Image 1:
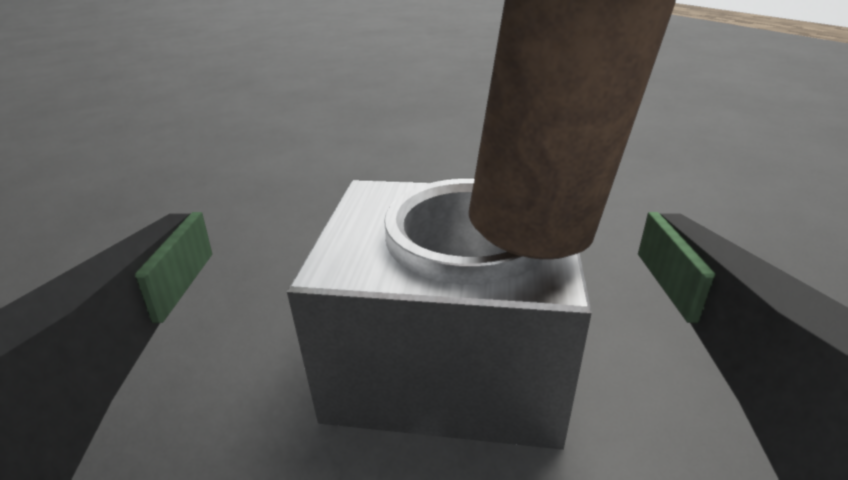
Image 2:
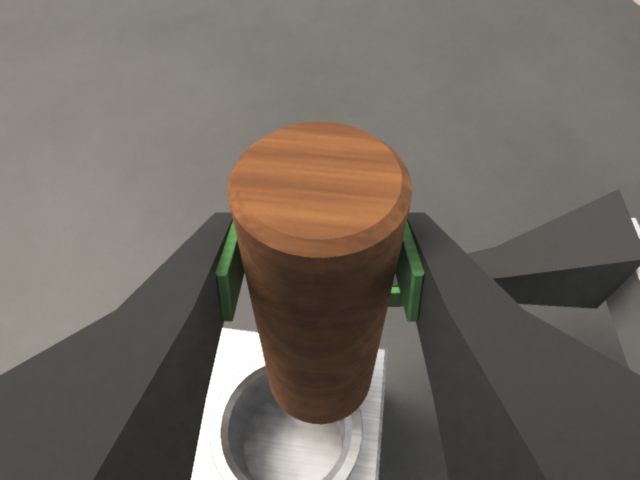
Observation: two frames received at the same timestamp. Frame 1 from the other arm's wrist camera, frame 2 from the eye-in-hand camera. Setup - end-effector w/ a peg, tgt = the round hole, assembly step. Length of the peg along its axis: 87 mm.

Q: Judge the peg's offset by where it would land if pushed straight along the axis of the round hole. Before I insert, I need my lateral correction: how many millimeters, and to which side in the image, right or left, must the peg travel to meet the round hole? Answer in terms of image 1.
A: 16.2 mm, left
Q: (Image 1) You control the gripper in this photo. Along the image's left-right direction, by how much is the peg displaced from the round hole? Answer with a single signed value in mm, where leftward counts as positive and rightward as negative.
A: -16.2 mm
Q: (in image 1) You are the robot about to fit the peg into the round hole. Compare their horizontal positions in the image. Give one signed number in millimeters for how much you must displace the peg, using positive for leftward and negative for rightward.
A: +16.2 mm
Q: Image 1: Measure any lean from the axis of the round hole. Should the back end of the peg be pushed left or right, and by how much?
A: Left, 7°
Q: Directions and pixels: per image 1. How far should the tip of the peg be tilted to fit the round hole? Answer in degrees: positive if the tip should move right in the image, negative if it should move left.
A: +7°
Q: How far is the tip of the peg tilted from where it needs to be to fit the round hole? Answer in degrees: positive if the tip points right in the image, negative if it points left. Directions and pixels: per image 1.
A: -7°
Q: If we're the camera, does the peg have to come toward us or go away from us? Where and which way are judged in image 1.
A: away from us
